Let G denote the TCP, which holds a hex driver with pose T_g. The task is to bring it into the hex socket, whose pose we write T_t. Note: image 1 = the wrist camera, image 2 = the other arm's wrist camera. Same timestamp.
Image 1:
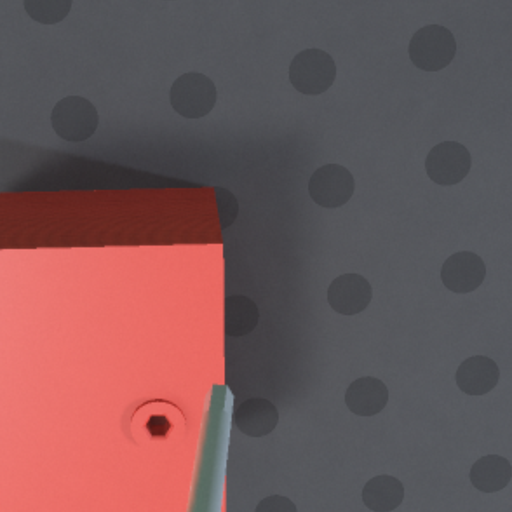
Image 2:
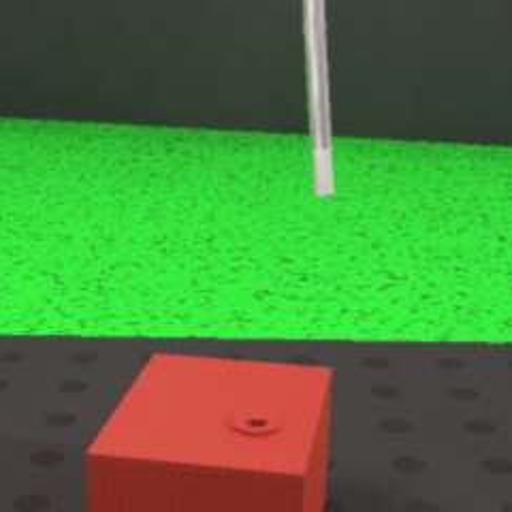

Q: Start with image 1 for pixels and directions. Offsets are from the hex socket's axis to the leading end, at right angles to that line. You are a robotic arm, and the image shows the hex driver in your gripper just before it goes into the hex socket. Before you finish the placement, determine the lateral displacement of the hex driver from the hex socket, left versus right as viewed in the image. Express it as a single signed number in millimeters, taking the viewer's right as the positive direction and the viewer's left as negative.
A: +10 mm
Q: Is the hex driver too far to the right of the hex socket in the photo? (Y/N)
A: Y
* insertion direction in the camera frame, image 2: [-0.01, 0.93, 0.36]
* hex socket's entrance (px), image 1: (158, 426)
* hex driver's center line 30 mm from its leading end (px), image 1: (207, 484)
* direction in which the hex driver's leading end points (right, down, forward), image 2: [0.08, 0.95, 0.29]
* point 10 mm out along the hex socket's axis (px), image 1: (158, 452)
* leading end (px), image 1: (219, 395)
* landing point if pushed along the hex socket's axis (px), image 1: (207, 294)
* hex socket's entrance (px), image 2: (256, 421)
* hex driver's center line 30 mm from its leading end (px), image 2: (315, 48)
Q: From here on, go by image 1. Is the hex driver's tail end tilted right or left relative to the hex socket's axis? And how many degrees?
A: left, 6 degrees
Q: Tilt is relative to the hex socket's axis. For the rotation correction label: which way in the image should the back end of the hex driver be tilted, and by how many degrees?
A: Right, 6°
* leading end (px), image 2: (323, 195)
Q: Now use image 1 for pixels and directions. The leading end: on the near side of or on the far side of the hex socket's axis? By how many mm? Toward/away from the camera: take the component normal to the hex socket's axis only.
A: near side, 25 mm
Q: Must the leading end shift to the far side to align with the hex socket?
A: yes
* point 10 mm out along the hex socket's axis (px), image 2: (257, 376)
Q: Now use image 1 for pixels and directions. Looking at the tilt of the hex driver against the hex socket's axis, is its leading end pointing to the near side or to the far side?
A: far side
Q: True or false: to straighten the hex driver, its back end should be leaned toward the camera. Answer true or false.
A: false
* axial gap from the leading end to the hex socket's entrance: 42 mm
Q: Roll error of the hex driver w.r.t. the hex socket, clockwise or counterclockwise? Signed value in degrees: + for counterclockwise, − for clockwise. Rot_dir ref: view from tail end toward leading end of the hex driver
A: -2
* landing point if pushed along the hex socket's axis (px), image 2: (315, 377)
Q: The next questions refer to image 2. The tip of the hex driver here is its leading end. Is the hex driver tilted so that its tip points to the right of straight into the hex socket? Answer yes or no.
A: yes
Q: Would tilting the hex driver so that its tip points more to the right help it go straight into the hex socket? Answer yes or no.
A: no
